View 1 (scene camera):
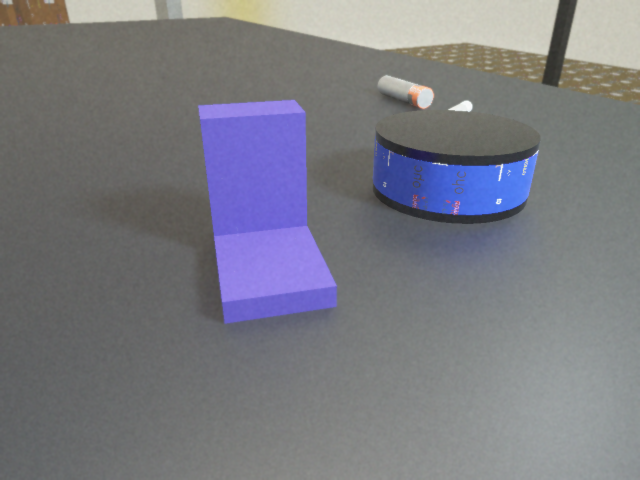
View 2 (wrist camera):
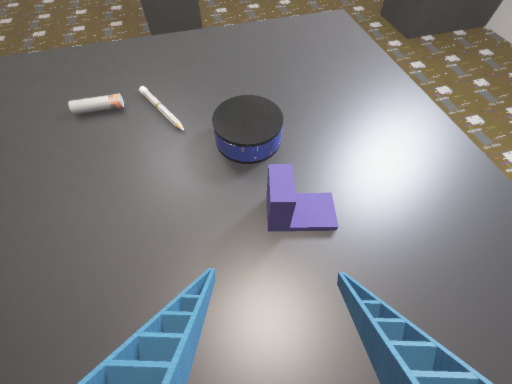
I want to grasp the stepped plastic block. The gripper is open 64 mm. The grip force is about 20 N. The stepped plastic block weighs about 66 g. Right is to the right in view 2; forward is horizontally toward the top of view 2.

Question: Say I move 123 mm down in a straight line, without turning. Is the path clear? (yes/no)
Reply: no
